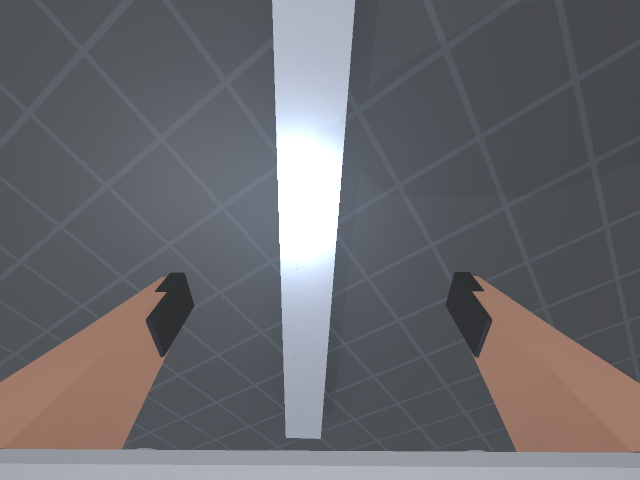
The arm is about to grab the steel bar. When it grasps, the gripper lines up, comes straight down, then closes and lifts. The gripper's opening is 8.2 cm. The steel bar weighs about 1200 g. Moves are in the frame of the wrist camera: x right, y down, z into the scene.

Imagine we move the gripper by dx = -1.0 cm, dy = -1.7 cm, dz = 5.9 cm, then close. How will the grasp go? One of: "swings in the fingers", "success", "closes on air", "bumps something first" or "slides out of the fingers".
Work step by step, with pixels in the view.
Open fingertips: (223, 237) and (378, 236)
Their height above the table: 0.9 cm
Way in: clear.
The fingers overlap it by 1.0 cm from their tips.
Width at the pads: 2.7 cm
Once gripped, the pads press on it head-on.
Weight: about 1200 g
Center of mass: (307, 294), 3.9 cm horizontally from the middle of where it's gripped
That's more twist than the pads can resist.
Answer: swings in the fingers

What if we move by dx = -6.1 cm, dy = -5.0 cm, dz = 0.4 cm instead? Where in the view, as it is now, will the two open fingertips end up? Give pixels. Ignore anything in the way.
(13, 137) and (258, 134)

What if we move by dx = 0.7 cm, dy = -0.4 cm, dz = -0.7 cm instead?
(203, 279) and (483, 278)
